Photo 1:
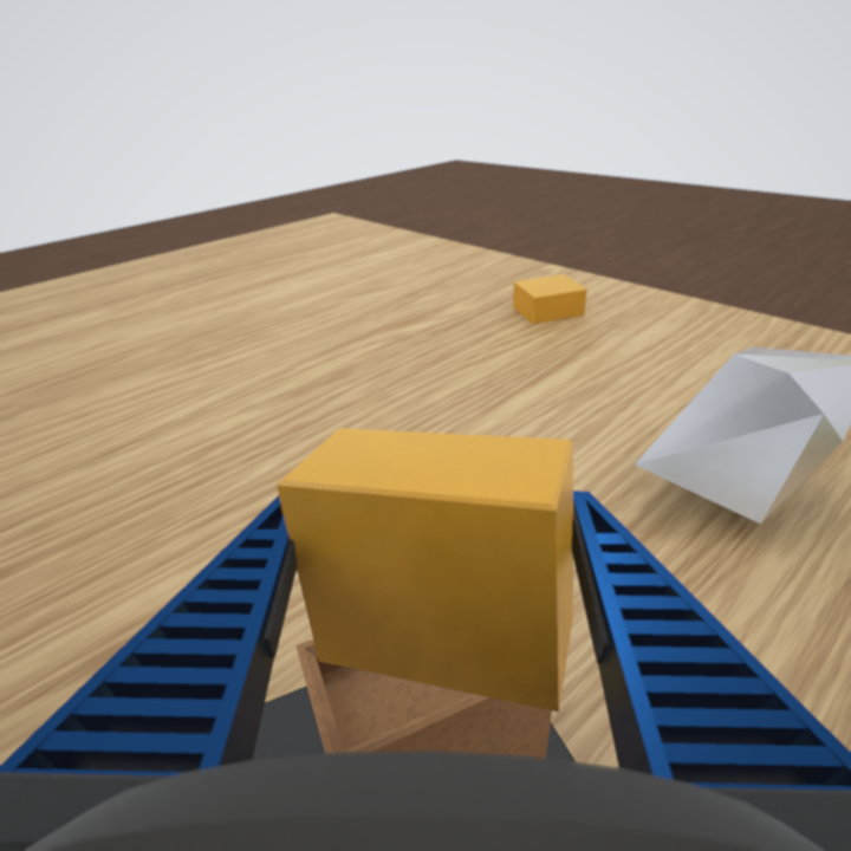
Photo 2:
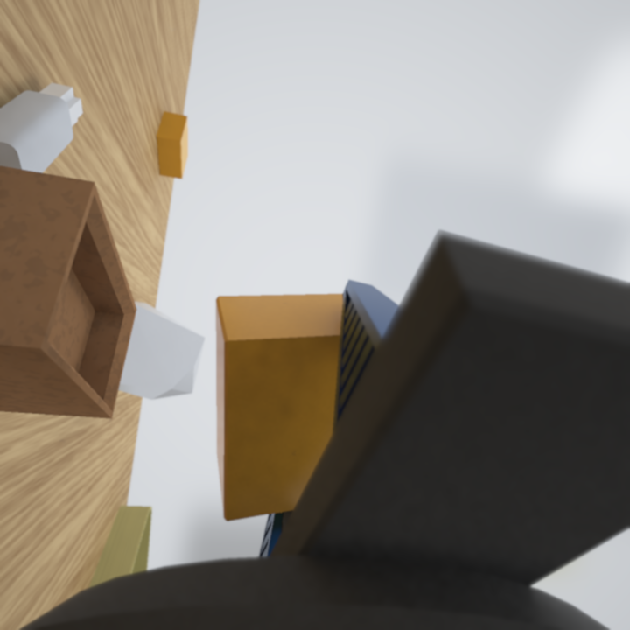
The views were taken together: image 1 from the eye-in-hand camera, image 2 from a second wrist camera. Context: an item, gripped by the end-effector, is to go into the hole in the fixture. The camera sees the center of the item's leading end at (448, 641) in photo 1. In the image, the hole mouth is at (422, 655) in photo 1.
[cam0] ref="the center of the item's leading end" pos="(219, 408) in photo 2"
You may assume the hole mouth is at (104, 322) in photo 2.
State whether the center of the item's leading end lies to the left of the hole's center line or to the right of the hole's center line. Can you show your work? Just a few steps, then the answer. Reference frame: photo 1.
Leading end at (448, 641), hole at (422, 655)
Gap along the axis ≈ 24.5 mm
Pushed straight in, it lands at (451, 720)
Its miss has a component of 24.5 px to the right
Scale that way ≈ 4.86 px/mm
Offset = 24.5 / 4.86 = 5.0 mm
Answer: Right
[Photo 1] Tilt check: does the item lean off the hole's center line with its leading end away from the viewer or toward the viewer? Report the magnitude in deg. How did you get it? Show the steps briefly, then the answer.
Leading end at (448, 641)
30 mm back along its center line: (430, 489)
If it were straight, that would be at (441, 509)
The difference has a component of 23.2 px away from the viewer
At about 4.5 px/mm, that's 23.2 / 4.5 = 5.2 mm
Its rear end leans asin(5.2 / 30) = 10° that way, so its leading end points toward the viewer
Answer: 10° toward
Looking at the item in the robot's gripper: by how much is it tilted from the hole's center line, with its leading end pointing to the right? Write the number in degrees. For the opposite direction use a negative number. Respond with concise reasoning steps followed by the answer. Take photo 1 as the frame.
Leading end at (448, 641)
30 mm back along its center line: (430, 489)
If it were straight, that would be at (441, 509)
The difference has a component of 9.1 px to the left
At about 6.84 px/mm, that's 9.1 / 6.84 = 1.3 mm
Its rear end leans asin(1.3 / 30) = 2° that way, so its leading end points to the right
Answer: 2
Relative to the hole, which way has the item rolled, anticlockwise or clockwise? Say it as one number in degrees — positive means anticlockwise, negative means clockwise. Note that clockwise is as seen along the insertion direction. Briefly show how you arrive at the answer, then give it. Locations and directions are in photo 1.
Across its leading end, its midline runs from (347, 623) to (563, 662)
Matched to the hole, that would run from (339, 685) to (543, 603)
So it's rolled about 42° clockwise
Answer: -42
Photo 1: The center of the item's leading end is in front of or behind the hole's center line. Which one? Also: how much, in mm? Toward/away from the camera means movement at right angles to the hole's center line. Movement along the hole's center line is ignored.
14.7 mm in front
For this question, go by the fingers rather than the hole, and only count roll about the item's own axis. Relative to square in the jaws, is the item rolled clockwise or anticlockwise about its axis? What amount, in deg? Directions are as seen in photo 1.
18° clockwise
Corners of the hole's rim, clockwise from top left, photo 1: (314, 651), (484, 585), (534, 659), (342, 745)
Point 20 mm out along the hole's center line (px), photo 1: (417, 593)
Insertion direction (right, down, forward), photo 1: [0.05, 0.84, 0.55]
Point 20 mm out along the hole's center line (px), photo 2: (206, 333)
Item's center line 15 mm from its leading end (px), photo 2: (293, 401)
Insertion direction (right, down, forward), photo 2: [-0.97, -0.12, -0.20]
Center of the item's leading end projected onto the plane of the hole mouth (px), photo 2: (84, 398)
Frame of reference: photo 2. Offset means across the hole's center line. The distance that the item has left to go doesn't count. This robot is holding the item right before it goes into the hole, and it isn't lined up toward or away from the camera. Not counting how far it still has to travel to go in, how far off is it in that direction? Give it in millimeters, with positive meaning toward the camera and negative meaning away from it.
+5.0 mm
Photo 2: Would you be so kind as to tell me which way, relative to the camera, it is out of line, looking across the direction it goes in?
Toward the camera
